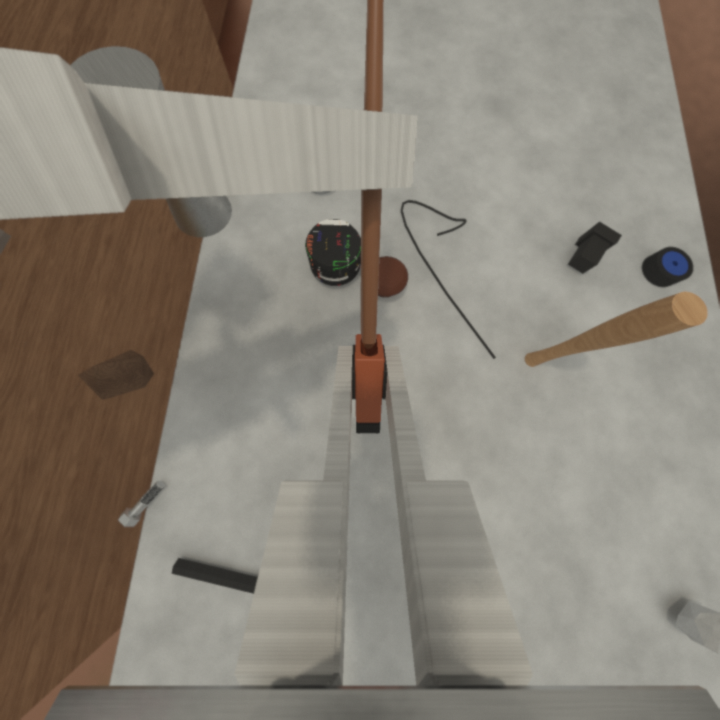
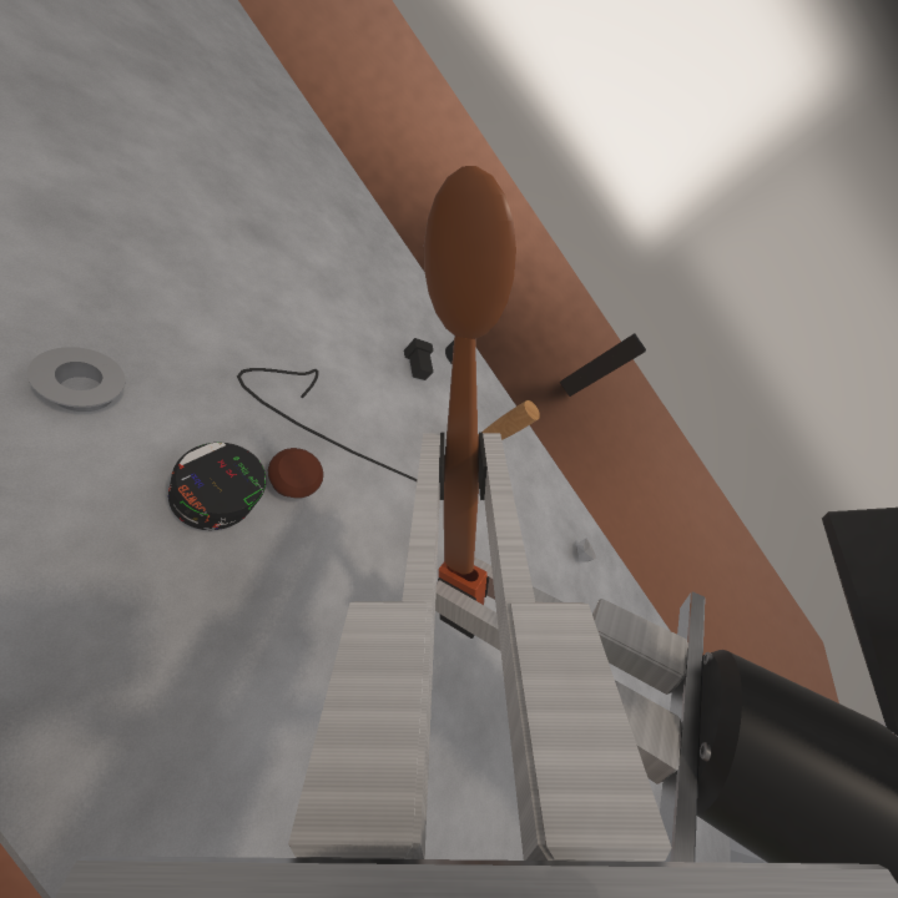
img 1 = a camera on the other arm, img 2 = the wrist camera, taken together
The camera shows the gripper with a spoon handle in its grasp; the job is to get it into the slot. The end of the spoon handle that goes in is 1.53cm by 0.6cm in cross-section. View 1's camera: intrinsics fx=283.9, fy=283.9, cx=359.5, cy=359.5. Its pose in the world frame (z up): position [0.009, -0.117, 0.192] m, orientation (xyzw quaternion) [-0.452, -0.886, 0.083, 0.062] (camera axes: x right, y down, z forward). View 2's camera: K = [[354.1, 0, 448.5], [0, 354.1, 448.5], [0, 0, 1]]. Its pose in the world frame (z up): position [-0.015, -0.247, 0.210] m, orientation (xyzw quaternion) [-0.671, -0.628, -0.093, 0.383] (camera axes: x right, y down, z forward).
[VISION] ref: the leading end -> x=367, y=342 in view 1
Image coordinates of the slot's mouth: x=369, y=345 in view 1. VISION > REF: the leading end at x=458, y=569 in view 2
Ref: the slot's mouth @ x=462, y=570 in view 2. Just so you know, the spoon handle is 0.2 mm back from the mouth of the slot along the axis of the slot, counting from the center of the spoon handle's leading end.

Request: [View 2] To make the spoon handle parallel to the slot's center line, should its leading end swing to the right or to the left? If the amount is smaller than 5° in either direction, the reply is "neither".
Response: neither
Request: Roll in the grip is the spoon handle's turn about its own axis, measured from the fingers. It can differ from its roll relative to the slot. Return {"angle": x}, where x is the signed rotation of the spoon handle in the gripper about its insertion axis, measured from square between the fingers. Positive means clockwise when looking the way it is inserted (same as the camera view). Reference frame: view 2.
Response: {"angle": 28}
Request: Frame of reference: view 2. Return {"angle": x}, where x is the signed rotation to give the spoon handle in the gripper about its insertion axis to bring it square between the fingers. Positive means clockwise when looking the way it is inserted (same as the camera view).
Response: {"angle": -28}
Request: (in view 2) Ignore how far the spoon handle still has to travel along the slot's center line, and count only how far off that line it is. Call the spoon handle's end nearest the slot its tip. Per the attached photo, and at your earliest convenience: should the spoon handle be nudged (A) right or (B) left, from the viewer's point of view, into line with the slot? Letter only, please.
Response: A
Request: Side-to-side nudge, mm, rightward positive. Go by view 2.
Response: 2.0 mm
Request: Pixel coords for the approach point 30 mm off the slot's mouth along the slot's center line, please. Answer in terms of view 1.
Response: x=370, y=277
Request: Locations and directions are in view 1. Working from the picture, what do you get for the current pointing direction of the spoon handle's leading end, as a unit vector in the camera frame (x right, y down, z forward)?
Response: [0.00, 0.83, 0.56]
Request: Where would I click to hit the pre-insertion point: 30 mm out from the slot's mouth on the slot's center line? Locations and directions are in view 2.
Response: x=464, y=527
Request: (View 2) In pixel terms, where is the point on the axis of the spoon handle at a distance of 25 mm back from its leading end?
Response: x=459, y=533
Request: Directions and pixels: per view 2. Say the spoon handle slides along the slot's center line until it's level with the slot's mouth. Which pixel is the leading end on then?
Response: x=458, y=569
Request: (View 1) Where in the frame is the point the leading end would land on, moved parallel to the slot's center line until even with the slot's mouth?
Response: x=367, y=343
